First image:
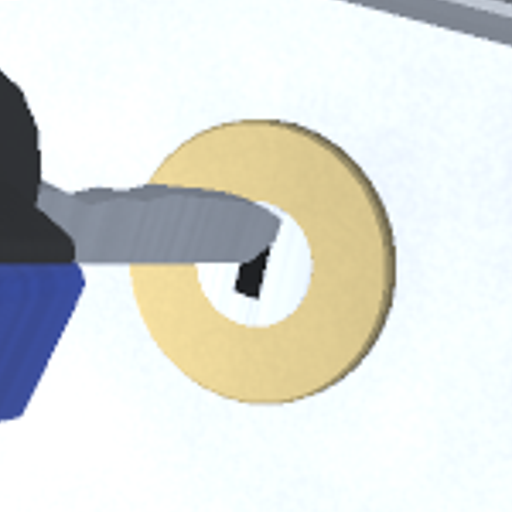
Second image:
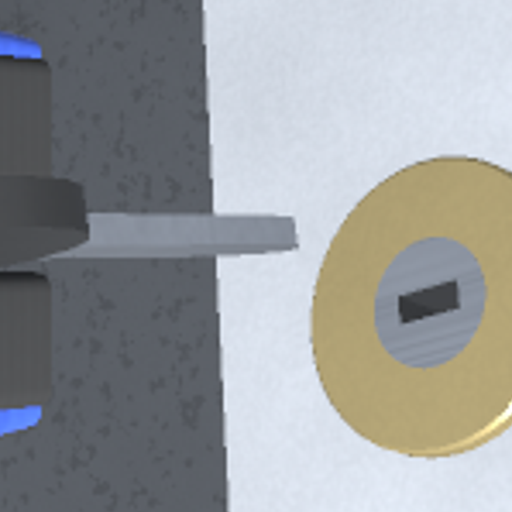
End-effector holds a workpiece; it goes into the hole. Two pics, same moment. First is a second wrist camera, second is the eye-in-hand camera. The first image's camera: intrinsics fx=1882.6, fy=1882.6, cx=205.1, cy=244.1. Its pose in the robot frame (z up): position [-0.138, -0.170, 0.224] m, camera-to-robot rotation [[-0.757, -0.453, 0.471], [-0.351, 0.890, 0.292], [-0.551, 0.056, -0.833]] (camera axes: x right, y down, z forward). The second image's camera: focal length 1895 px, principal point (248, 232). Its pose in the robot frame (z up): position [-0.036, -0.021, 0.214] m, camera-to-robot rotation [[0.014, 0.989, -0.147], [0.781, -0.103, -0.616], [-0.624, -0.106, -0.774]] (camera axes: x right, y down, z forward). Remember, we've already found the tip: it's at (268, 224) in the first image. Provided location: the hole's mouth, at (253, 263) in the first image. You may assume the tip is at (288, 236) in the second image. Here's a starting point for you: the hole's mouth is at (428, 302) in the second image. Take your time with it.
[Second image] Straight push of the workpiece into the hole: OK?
No. Tilt the workpiece's tail end 12.4° up in the image and 5.8° away from the camera, pivoting on its tip. Twist it 4.6° counterclockwise, as seen from its tail end. Move the workpiece 1.2 mm down in the image and 8.5 mm toward the camera. Then slide it straight in.
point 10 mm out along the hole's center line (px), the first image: (208, 274)
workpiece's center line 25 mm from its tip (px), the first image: (81, 222)
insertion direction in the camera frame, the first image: [0.44, -0.10, 0.89]
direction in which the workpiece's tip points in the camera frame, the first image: [0.63, 0.00, 0.78]
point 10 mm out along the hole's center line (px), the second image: (364, 278)
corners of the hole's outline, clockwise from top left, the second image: (398, 296), (457, 279), (460, 308), (400, 325)
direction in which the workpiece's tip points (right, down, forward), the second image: [0.63, 0.00, 0.78]
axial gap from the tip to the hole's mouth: 11.9 mm
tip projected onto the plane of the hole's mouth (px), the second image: (365, 265)
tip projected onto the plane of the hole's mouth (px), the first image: (319, 213)
